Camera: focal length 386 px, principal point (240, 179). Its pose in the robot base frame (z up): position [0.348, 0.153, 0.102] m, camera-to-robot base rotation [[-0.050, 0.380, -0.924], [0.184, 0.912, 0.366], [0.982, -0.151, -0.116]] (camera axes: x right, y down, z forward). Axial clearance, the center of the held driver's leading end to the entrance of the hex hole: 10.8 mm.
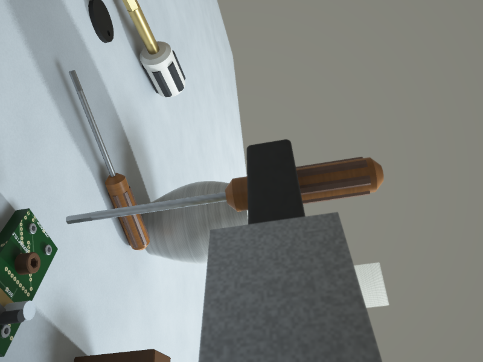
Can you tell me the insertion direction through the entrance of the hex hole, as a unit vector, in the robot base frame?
[0.00, 0.00, -1.00]

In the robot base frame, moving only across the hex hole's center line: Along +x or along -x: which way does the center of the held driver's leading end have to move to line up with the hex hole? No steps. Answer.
+x

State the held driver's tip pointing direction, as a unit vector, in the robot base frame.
[0.00, 0.00, -1.00]

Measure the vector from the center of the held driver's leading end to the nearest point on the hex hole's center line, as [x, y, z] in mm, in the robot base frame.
[10.7, 9.5, 0.0]

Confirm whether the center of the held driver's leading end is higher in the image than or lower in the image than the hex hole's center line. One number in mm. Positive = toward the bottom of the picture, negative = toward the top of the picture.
-13.3

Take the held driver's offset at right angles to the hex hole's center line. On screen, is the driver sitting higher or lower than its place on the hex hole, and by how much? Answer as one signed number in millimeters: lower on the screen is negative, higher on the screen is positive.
+13.3 mm

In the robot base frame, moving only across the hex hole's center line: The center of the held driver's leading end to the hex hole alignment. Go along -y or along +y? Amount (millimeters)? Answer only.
+y, 9.5 mm

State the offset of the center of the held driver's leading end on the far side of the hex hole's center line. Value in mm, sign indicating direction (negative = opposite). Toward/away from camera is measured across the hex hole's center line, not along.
5.3

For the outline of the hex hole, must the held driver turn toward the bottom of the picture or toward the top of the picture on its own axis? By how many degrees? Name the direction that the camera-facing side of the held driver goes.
Can't tell exactly from this view: probably between 8° up and 31° down. I'd look again from closer, or from another side.

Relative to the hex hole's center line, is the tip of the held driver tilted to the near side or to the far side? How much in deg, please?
0°
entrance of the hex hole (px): (34, 262)
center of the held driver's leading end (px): (67, 220)
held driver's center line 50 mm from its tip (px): (200, 200)
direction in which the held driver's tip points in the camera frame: [-0.98, 0.15, 0.12]
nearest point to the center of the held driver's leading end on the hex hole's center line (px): (62, 258)
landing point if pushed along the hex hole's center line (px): (40, 224)
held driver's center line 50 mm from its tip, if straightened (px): (200, 200)
